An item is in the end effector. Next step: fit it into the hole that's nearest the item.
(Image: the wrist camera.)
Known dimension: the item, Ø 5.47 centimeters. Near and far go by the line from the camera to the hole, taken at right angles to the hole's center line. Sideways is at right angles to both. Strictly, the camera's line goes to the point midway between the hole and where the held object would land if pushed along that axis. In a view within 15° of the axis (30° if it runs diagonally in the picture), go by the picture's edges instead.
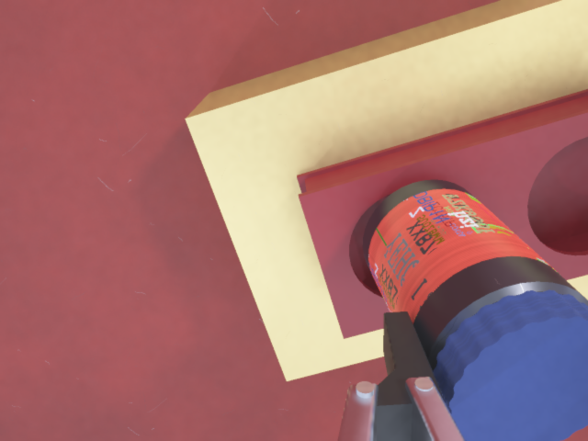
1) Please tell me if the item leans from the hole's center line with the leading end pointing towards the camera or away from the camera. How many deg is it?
Towards, 7°
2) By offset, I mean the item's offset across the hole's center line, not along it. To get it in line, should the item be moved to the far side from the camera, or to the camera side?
To the far side from the camera, 5.1 mm.
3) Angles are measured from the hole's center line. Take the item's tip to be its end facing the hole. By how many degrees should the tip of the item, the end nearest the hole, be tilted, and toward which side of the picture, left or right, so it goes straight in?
3° to the right
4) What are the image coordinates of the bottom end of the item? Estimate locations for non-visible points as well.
(421,235)
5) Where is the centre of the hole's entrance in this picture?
(411,247)
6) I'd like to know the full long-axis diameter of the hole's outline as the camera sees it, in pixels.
127 px
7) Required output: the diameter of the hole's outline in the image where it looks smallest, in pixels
110 px
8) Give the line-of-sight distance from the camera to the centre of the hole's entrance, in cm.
23.5 cm
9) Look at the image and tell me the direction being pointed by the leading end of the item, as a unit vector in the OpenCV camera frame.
[-0.13, -0.45, 0.88]
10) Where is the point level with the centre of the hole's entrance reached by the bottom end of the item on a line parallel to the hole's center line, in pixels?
(419,231)
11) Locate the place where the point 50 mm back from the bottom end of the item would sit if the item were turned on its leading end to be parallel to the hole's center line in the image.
(458,292)
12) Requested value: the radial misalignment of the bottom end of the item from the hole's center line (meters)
0.0085 m
